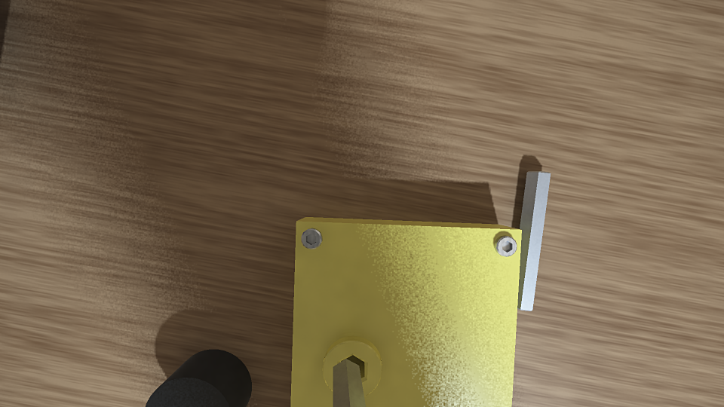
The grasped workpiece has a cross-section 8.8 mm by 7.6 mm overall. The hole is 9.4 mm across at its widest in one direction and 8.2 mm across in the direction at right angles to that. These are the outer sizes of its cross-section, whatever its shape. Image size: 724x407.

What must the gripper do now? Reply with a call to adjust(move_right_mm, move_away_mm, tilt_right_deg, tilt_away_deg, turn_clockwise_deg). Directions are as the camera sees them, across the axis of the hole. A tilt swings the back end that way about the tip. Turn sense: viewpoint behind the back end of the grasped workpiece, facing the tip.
adjust(1.9, 5.4, -5, 3, 2)
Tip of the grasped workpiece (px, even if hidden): (345, 372)
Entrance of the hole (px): (352, 370)
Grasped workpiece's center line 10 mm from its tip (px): (347, 394)
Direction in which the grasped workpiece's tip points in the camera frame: [-0.10, 0.00, 1.00]
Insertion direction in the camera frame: [0.00, -0.04, 1.00]
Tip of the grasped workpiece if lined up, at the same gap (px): (351, 391)
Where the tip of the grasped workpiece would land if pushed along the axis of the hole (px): (347, 354)
